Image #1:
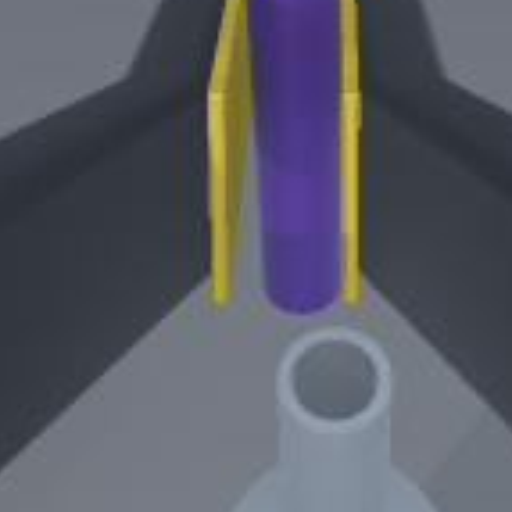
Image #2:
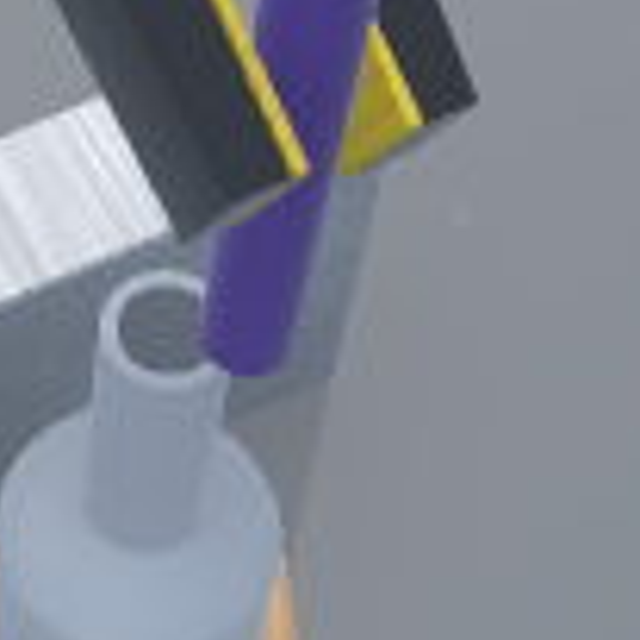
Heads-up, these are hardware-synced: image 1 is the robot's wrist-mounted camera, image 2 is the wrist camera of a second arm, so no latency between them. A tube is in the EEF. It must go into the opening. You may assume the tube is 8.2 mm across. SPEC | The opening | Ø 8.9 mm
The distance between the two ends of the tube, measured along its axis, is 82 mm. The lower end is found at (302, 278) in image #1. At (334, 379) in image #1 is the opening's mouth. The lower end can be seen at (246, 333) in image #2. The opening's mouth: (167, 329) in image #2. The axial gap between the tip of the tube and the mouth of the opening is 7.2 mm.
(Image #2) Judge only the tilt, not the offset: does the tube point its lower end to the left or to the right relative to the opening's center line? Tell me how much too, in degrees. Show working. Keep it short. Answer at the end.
Lower end at (246, 333)
30 mm back along its center line: (289, 133)
If it were straight, that would be at (285, 132)
The difference has a component of 4.2 px to the right
At about 13.42 px/mm, that's 4.2 / 13.42 = 0.3 mm
Its back end leans asin(0.3 / 30) = 1° that way, so its lower end points to the left
Final answer: left, 1 degree
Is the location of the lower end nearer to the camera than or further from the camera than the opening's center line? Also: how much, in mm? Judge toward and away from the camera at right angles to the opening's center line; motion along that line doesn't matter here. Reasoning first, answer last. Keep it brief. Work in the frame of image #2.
Image #2: lower end at (246, 333), opening at (167, 329)
Image #1: lower end at (302, 278), opening at (334, 379)
Let g be the gap along the axis, d the offset away from image #2's camera, and s the offset to the right in image #2
s ≈ 6.6 mm
In image #2 it looks 0.7 mm out along the axis: 0.5 g + 0.86 d - 0.02 s = 0.7
In image #1 it looks 9.4 mm out along the axis: 0.52 g - 0.68 d + 0.51 s = 9.4
Solving: g = 7.3 mm, d = -3.3 mm
Final answer: nearer, 3.3 mm
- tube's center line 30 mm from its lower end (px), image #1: (295, 73)
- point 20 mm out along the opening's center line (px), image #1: (334, 256)
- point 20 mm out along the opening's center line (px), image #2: (186, 204)
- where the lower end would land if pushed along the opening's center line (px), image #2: (238, 376)
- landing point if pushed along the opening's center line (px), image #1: (303, 321)
